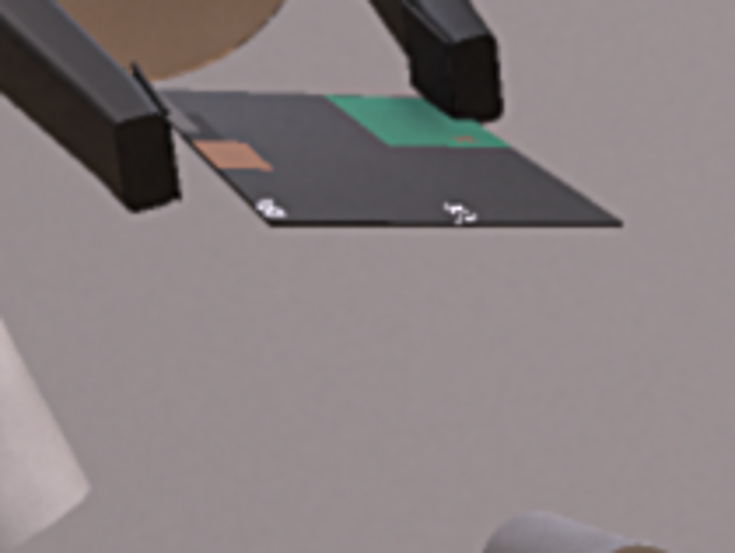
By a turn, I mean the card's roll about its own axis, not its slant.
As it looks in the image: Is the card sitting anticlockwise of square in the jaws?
No
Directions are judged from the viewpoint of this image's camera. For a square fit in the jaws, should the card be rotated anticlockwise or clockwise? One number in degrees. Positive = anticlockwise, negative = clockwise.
+16
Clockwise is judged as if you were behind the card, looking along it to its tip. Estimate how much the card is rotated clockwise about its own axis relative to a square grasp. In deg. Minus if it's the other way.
-16
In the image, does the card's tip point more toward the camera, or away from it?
Toward
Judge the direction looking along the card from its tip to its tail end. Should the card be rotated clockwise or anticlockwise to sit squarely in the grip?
Anticlockwise
